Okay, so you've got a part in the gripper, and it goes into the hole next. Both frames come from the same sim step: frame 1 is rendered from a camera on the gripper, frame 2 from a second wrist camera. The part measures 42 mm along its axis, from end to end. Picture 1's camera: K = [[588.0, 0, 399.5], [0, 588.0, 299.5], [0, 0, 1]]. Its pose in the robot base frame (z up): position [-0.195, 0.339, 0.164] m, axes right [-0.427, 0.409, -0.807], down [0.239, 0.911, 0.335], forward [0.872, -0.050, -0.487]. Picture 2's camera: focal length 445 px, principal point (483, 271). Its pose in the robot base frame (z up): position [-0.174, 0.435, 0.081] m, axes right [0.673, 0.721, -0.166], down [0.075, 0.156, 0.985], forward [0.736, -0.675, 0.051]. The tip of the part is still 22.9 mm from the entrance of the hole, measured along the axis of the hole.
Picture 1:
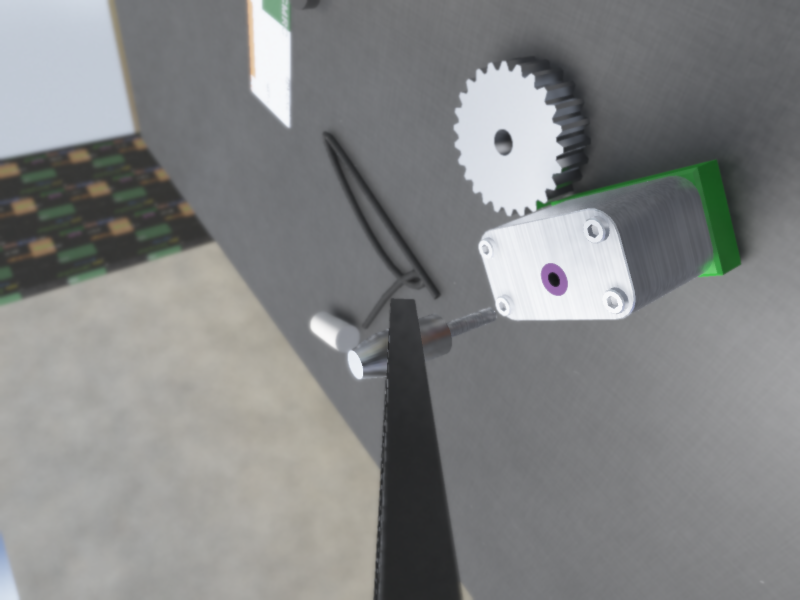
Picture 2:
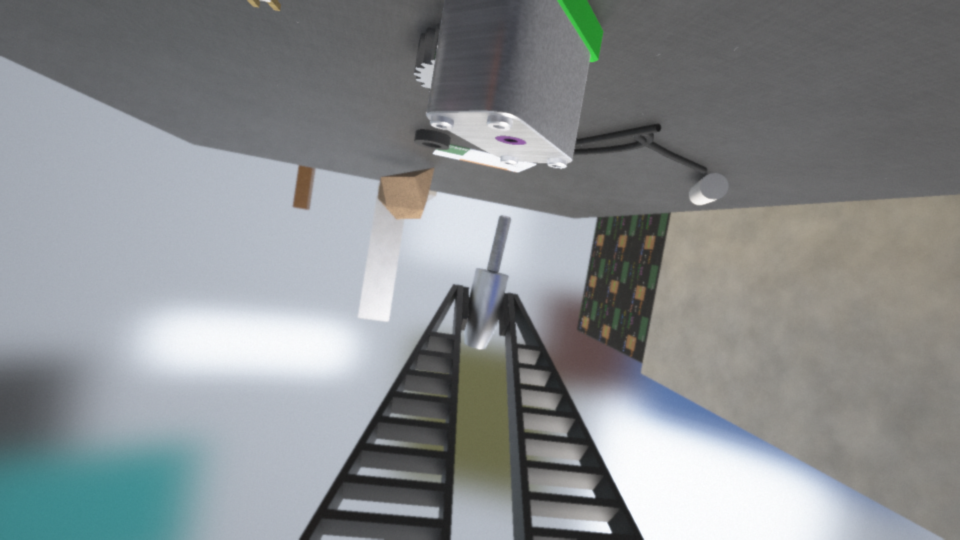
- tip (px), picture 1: (492, 314)
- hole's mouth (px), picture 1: (554, 279)
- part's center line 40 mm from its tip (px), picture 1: (363, 361)
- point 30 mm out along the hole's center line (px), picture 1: (474, 316)
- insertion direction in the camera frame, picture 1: [0.81, -0.34, 0.49]
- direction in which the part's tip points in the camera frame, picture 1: [0.83, -0.26, 0.50]
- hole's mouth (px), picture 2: (510, 140)
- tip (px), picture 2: (505, 215)
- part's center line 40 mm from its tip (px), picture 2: (476, 339)
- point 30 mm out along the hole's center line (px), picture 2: (494, 237)
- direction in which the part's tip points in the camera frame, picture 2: [0.23, -0.97, -0.09]
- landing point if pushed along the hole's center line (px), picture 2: (518, 142)
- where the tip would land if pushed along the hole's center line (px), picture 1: (551, 285)
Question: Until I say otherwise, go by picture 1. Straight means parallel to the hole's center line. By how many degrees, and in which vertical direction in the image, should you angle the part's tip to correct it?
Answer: 4° up
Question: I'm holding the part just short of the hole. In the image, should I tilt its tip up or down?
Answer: Up
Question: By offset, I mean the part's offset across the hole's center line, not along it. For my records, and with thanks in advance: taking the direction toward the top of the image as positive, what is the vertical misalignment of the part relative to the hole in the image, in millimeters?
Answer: -1.3 mm
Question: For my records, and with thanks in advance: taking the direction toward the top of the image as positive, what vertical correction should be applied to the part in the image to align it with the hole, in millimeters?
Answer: +1.3 mm
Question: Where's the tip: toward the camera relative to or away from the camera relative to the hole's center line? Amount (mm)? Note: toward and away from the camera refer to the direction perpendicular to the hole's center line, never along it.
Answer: away, 2.0 mm
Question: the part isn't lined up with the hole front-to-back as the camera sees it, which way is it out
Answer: back, away from the camera
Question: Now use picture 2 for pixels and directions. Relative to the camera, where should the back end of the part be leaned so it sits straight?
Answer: Toward the camera
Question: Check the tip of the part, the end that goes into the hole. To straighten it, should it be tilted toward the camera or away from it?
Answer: Away from it
